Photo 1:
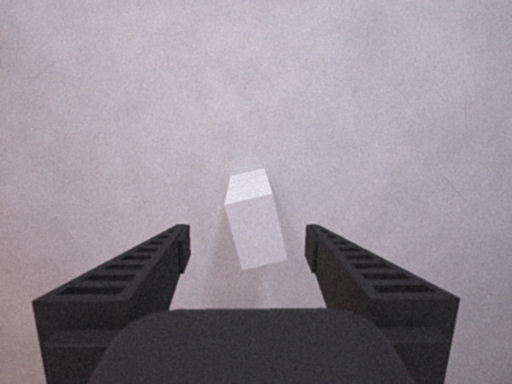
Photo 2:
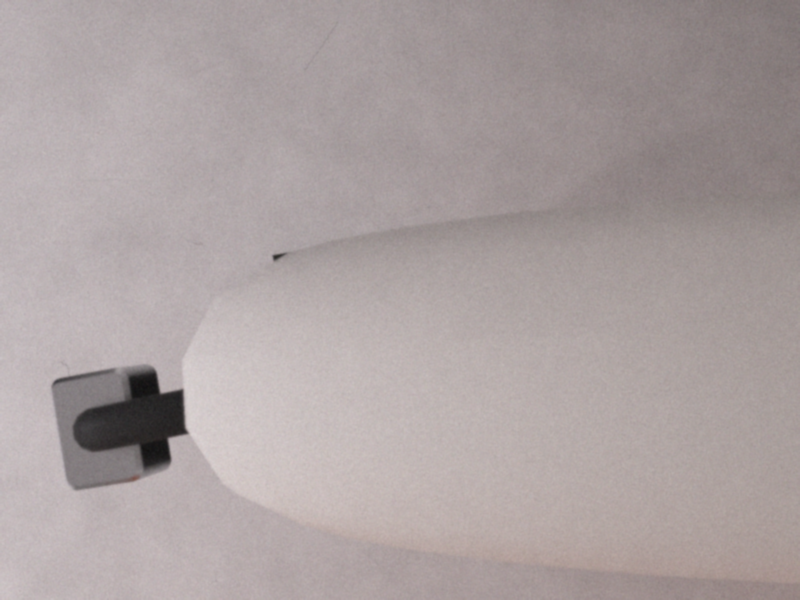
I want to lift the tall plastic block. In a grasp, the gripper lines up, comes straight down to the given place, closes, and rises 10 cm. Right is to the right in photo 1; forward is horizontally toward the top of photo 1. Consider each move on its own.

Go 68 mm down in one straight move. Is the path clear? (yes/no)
yes

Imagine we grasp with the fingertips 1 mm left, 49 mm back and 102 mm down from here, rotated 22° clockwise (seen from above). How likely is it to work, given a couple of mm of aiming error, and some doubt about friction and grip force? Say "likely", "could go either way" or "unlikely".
unlikely

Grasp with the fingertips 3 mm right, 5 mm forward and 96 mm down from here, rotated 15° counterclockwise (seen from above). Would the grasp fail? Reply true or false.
false

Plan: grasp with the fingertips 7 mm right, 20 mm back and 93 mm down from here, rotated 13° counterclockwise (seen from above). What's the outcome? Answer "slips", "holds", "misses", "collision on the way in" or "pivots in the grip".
holds

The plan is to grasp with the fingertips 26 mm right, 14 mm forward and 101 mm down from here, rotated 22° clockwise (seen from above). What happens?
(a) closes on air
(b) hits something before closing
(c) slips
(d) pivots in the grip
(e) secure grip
c

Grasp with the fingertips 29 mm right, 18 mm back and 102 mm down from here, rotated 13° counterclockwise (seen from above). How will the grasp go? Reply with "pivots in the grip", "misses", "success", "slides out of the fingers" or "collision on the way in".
collision on the way in

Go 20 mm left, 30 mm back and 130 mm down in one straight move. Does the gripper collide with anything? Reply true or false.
true

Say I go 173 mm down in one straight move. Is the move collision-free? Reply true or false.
false

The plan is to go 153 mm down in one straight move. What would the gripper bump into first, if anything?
The tall plastic block

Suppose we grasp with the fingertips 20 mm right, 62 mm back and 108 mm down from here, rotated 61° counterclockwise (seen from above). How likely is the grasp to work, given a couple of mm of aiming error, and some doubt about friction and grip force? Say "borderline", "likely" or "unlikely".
unlikely

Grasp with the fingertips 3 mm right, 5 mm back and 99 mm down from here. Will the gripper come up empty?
No

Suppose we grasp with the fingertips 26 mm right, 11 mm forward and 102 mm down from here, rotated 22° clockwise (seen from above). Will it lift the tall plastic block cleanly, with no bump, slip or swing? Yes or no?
No

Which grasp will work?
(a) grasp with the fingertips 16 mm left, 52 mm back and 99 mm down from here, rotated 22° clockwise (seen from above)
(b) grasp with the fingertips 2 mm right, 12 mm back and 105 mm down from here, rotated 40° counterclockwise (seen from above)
(b)
